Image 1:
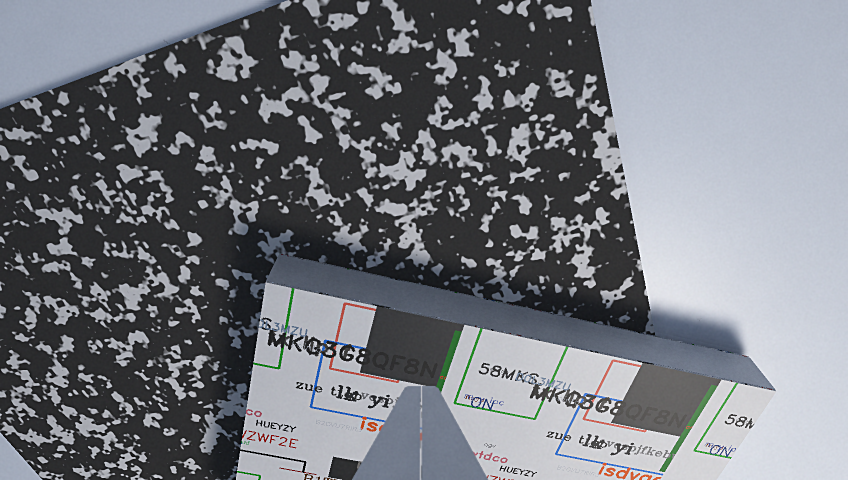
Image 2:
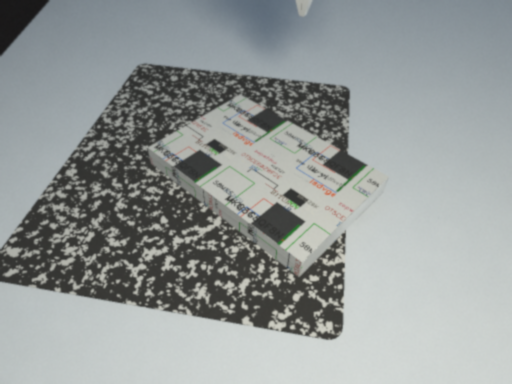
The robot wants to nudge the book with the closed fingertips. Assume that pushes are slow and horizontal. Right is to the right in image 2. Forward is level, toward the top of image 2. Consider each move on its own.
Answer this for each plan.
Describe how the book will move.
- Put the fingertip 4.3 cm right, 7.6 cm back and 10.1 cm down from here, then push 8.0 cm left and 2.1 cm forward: It slides, and turns counterclockwise by about 15° (seen from above).
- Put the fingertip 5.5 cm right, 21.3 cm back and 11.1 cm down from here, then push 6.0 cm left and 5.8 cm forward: It slides along with almost no turn.
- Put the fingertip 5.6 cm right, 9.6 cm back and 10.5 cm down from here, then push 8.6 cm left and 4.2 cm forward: It slides, and turns counterclockwise by about 10° (seen from above).
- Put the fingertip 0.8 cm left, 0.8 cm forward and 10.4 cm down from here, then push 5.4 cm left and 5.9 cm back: It slides, and turns counterclockwise by about 15° (seen from above).
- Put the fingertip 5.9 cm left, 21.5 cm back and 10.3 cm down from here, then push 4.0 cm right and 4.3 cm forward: It slides, and turns counterclockwise by about 15° (seen from above).
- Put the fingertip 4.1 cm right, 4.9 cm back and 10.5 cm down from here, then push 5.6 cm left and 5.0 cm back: It slides along with almost no turn.
